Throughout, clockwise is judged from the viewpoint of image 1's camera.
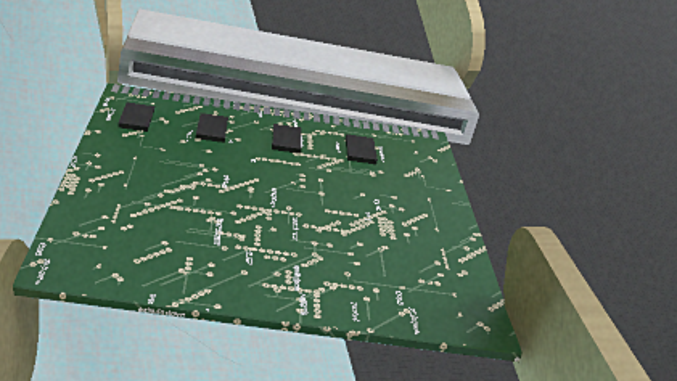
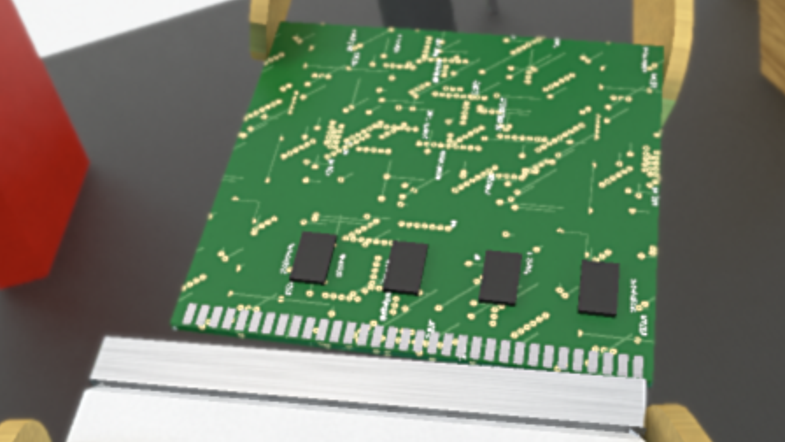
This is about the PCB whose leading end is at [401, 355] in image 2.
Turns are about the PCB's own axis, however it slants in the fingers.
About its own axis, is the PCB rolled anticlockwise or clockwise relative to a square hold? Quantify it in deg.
Clockwise, 10°
